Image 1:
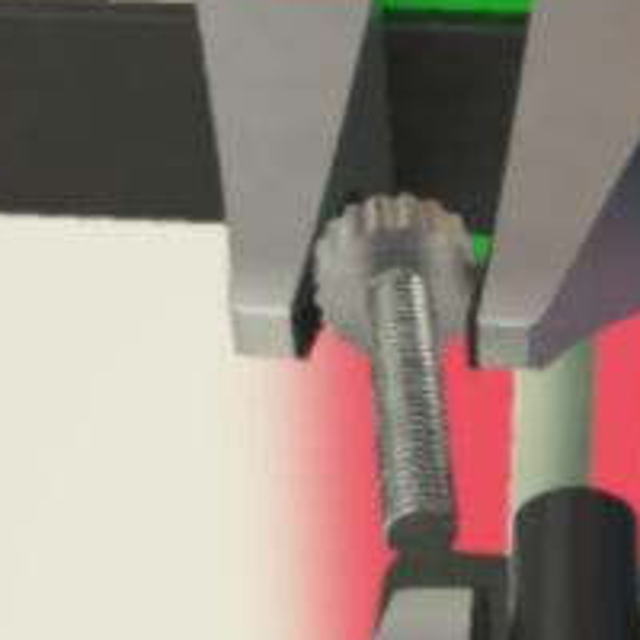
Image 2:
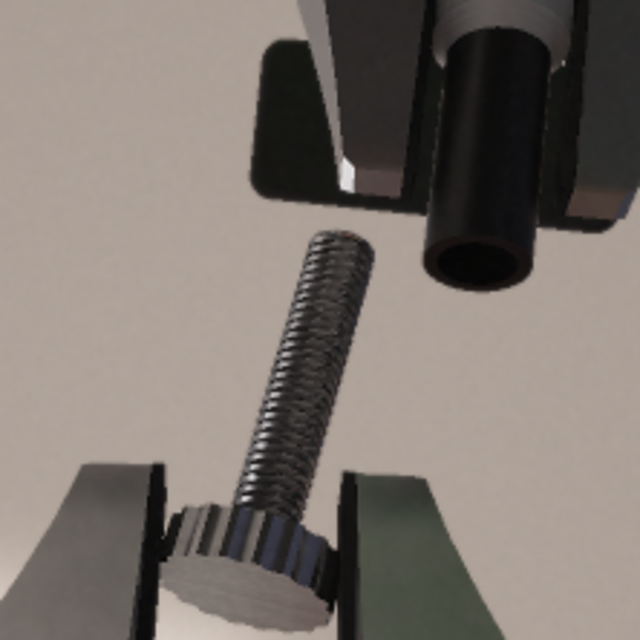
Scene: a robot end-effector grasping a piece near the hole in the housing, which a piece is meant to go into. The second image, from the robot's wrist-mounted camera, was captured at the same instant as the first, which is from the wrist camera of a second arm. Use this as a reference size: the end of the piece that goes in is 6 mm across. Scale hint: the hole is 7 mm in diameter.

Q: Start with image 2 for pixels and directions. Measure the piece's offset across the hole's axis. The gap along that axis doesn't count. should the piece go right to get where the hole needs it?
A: yes
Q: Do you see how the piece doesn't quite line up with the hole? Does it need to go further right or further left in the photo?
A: It needs to go further right.
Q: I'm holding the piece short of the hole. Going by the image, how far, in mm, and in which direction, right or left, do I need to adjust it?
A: 11.5 mm, right
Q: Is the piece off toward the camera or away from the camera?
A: toward the camera
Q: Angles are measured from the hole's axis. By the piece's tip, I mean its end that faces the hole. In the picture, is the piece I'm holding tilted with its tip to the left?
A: No
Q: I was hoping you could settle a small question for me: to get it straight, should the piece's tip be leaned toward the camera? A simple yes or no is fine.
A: Yes
